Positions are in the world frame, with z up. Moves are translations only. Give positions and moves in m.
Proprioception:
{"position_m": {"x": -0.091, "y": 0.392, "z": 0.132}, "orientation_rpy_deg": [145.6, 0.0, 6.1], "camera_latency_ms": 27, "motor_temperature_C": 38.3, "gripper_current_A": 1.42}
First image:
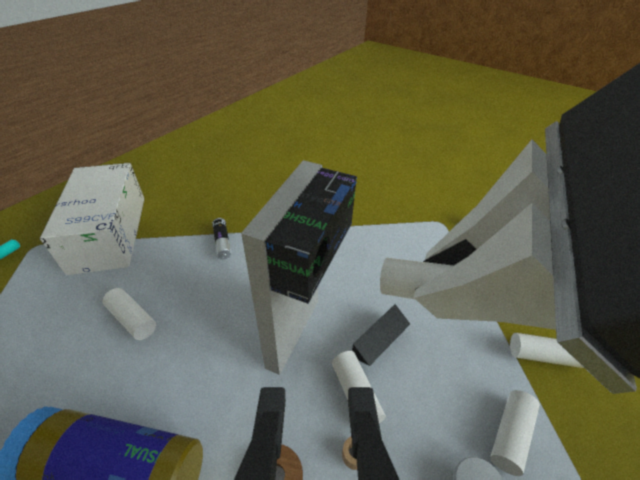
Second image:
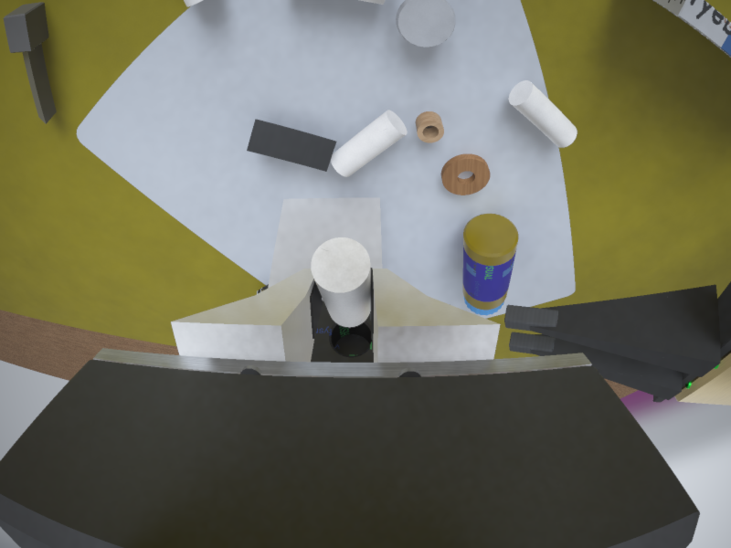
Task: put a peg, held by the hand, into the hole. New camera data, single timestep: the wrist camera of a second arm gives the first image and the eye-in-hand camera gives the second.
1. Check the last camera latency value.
27 ms
